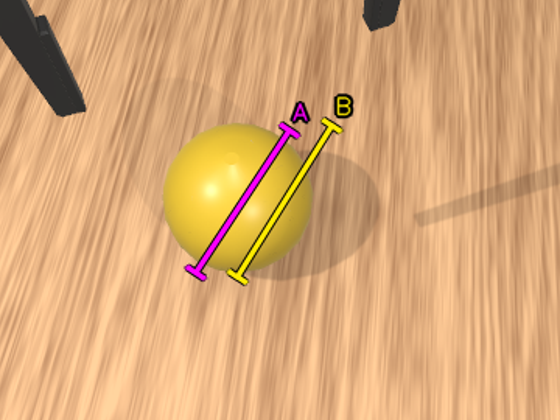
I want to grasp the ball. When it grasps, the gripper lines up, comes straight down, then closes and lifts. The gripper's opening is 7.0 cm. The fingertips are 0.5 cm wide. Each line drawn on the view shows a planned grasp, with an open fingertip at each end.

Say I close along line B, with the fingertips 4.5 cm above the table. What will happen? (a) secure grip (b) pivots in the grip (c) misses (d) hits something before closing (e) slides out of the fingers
e
